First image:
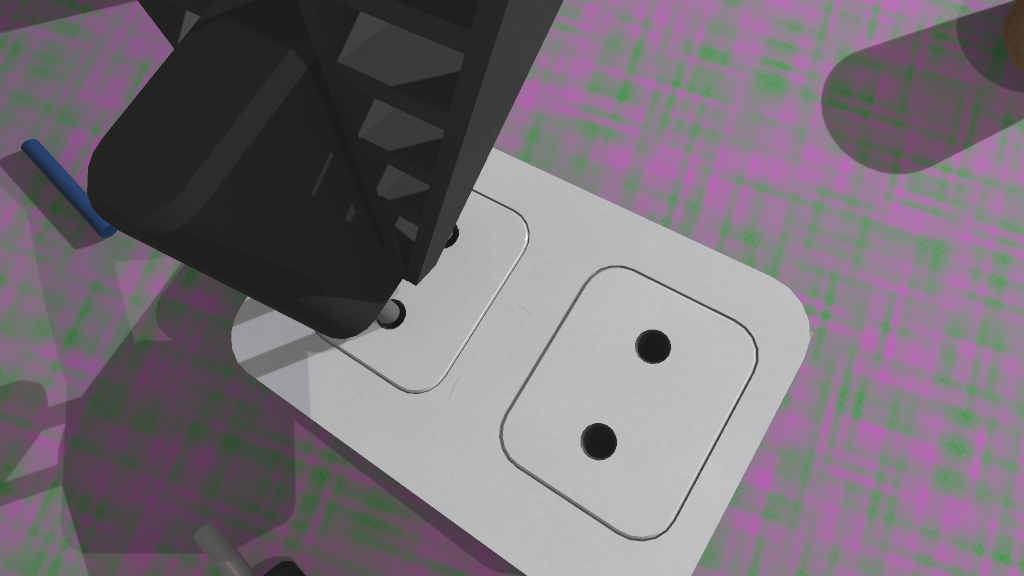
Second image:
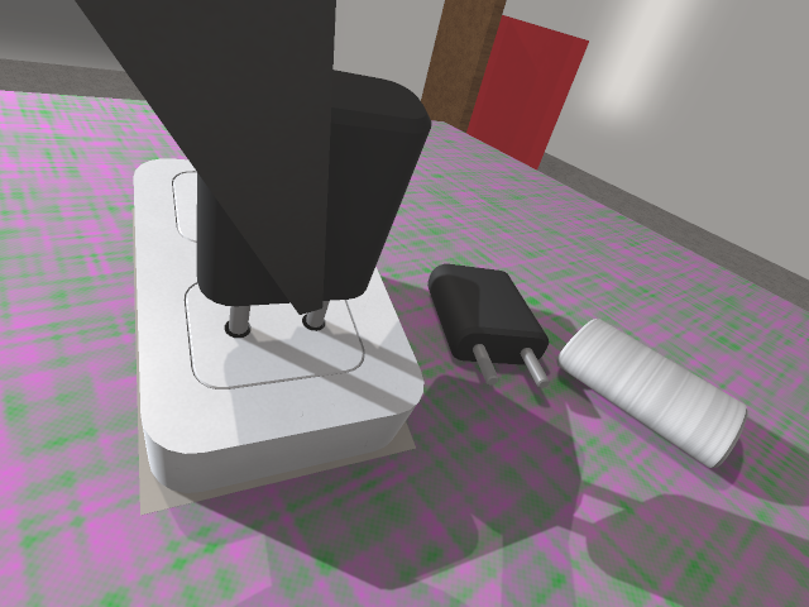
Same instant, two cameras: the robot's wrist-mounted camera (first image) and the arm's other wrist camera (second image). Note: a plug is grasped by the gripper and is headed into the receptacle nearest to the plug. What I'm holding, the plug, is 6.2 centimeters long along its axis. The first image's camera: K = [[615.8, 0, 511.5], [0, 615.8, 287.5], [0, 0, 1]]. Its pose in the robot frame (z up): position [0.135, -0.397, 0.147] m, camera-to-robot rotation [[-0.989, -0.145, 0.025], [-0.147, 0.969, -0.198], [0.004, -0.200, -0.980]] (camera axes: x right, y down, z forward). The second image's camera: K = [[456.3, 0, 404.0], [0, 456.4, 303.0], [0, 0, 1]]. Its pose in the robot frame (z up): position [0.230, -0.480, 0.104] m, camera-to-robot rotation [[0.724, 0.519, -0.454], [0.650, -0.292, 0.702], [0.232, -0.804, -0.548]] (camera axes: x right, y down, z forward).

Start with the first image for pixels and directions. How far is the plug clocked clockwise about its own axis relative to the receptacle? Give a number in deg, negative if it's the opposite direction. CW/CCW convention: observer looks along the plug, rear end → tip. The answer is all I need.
0.0

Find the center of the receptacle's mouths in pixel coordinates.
(417, 273)

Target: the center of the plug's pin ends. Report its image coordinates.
(416, 272)

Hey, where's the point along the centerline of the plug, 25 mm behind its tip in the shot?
(363, 220)

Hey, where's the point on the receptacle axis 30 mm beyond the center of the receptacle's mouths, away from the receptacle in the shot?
(351, 207)

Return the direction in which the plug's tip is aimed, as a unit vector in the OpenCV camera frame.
[0.20, 0.31, 0.93]

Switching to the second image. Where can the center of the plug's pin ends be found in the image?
(277, 324)

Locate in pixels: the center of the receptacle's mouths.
(277, 324)

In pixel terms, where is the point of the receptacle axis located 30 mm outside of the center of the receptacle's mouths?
(295, 236)

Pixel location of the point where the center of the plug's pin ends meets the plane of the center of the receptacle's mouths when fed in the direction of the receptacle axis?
(277, 325)

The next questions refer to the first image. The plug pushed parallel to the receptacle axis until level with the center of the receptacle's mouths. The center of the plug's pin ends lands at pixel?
(416, 273)

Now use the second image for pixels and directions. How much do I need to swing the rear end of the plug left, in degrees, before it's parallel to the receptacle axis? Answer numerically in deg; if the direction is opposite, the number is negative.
0.1

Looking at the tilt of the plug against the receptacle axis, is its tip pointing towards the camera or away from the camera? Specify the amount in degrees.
0.1° away

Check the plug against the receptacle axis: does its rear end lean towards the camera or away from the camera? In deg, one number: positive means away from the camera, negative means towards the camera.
-0.1
